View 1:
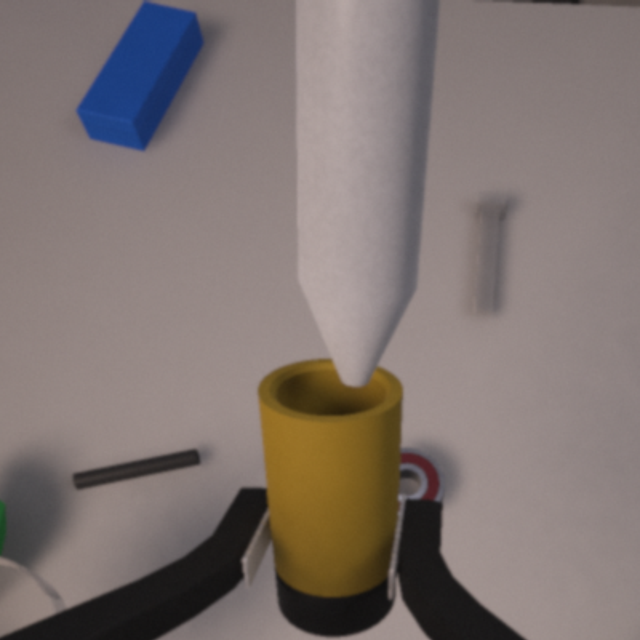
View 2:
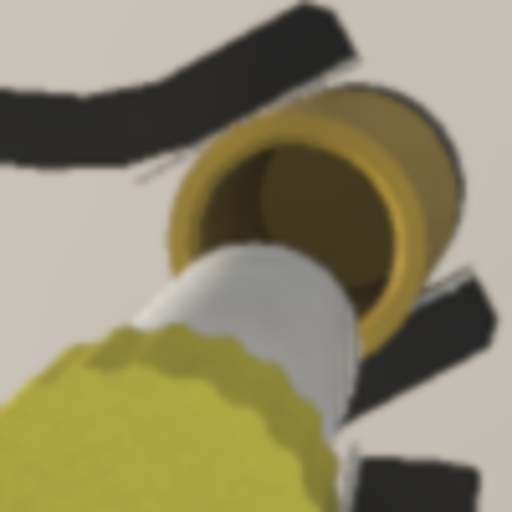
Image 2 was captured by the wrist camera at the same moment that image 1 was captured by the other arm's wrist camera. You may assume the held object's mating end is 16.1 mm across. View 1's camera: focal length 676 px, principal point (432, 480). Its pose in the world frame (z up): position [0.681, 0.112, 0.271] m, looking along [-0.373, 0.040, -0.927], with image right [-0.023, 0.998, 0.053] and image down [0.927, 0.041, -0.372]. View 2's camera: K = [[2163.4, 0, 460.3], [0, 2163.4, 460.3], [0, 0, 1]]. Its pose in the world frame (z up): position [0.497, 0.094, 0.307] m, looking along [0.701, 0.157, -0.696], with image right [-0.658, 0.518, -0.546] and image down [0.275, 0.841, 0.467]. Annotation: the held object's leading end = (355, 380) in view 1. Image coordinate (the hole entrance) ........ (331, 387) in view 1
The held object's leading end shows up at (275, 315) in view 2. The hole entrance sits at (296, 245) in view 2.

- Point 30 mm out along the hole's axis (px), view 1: (325, 178)
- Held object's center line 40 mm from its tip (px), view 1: (366, 62)
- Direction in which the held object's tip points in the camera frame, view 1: [-0.09, 0.86, 0.51]
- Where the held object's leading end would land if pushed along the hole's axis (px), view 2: (281, 309)
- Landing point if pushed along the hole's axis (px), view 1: (355, 400)
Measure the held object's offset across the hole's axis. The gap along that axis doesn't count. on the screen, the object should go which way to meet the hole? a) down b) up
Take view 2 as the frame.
b
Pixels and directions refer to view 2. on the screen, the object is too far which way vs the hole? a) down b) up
a
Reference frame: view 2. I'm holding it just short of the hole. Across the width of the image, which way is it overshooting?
To the left.
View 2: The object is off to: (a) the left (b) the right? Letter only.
a
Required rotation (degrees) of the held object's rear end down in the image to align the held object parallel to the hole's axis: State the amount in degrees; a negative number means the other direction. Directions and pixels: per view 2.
0
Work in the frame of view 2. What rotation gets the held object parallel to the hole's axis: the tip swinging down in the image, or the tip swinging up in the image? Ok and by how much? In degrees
0 deg
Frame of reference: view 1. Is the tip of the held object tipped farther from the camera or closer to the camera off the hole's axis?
Closer
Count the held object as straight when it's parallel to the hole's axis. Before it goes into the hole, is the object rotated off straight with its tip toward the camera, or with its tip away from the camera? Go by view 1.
It's rotated with its tip toward the camera.
